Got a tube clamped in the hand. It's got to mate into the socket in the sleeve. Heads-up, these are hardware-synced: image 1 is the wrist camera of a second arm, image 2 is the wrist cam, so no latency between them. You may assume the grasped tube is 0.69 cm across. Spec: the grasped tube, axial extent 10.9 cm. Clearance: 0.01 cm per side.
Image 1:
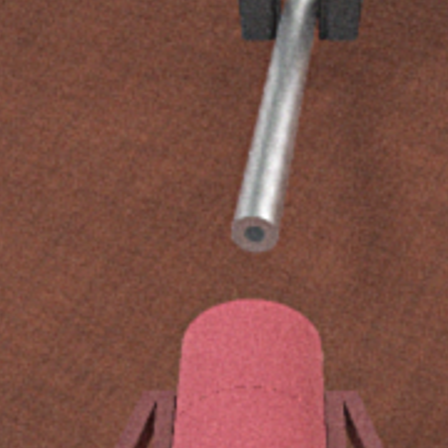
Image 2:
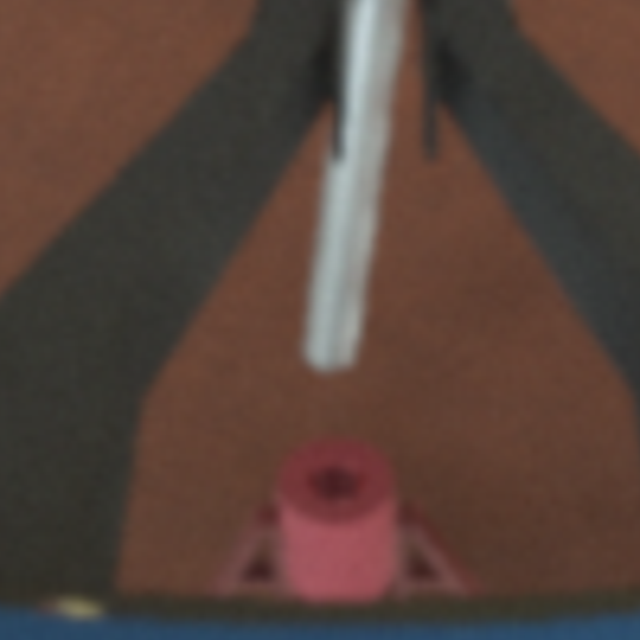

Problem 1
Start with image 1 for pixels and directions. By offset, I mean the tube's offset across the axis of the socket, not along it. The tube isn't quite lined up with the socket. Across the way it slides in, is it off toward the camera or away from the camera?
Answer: away
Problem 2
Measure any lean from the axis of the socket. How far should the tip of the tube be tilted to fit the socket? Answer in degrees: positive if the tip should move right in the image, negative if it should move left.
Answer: +7°
